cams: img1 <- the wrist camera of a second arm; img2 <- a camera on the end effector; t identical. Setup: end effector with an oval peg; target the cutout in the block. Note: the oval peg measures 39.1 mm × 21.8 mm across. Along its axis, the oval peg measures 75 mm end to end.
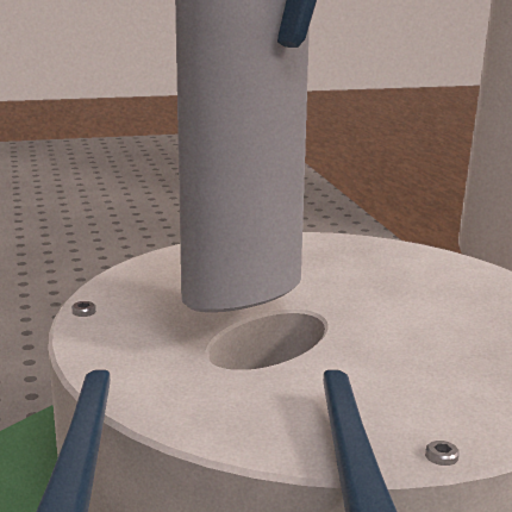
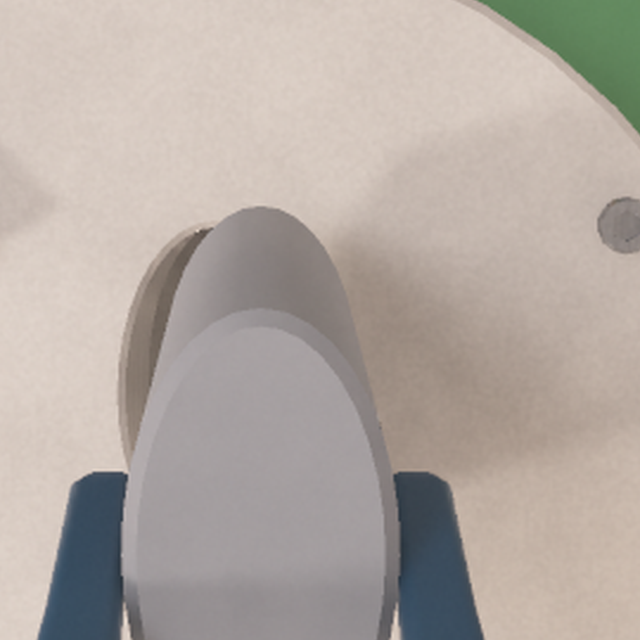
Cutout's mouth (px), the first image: (268, 337)
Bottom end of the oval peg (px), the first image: (243, 292)
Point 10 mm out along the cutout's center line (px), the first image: (270, 301)
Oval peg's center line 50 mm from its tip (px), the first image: (244, 82)
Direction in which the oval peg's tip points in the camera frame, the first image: [0.00, 0.93, 0.36]
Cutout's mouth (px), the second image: (217, 395)
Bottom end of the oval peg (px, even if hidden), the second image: (260, 380)
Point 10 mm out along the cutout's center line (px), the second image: (209, 407)
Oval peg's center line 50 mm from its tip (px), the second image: (260, 485)
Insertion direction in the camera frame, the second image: [0.07, -0.13, 0.99]
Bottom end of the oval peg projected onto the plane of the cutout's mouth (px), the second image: (268, 367)
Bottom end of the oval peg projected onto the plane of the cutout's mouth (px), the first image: (242, 335)
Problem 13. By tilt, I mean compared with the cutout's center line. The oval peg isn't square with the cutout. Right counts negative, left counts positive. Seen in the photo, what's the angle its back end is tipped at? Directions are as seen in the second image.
-4°
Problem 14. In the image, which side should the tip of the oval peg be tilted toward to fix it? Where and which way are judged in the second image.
Right
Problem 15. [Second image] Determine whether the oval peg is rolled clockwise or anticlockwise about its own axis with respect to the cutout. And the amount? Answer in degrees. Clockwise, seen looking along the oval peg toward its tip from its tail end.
0°
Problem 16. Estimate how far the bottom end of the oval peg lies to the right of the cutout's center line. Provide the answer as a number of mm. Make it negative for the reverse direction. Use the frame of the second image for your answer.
6
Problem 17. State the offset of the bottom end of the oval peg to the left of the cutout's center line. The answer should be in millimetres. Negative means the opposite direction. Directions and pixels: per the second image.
-6
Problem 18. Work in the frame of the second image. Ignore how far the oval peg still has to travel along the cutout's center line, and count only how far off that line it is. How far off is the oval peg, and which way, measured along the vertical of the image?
3 mm toward the top
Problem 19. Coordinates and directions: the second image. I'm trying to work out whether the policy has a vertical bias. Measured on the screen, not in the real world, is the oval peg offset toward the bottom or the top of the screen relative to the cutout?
Top
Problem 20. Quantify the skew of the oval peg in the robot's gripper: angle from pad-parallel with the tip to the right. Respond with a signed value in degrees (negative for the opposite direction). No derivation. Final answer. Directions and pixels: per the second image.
0
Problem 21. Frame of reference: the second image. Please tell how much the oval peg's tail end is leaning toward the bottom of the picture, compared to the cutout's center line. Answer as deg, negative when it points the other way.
4
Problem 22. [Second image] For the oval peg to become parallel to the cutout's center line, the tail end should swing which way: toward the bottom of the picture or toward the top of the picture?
Up
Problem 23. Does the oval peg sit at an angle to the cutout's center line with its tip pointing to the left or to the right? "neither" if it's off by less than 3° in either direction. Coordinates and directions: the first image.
neither
